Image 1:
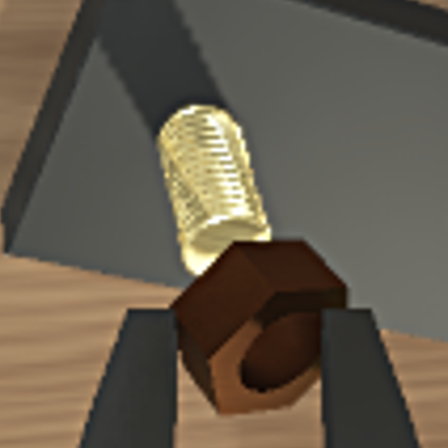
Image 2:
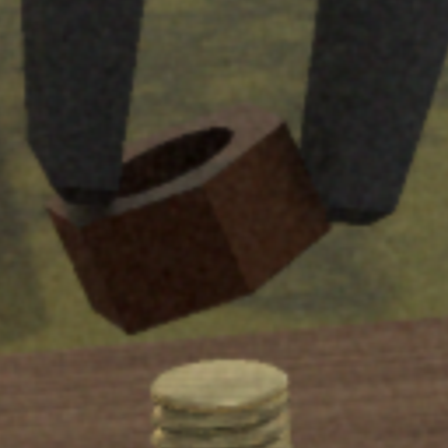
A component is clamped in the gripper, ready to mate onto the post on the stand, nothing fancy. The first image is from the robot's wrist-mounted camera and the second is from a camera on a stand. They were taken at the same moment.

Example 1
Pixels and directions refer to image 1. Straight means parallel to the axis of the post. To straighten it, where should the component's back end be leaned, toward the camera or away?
It should be leaned toward the camera.

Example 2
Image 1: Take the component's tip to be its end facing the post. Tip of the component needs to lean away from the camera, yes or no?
Yes

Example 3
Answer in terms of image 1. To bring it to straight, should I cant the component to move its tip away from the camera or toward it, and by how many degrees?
Tip away from the camera, 6°

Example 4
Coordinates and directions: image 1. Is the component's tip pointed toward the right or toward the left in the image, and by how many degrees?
Toward the left, 19°

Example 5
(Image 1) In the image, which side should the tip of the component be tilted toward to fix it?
Right
